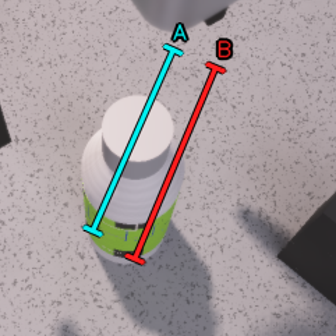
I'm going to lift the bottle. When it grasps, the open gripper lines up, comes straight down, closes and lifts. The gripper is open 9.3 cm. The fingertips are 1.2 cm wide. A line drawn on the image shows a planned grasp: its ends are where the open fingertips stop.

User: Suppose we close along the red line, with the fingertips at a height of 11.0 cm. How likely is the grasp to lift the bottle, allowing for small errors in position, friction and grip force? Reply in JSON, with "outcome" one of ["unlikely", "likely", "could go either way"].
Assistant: {"outcome": "unlikely"}
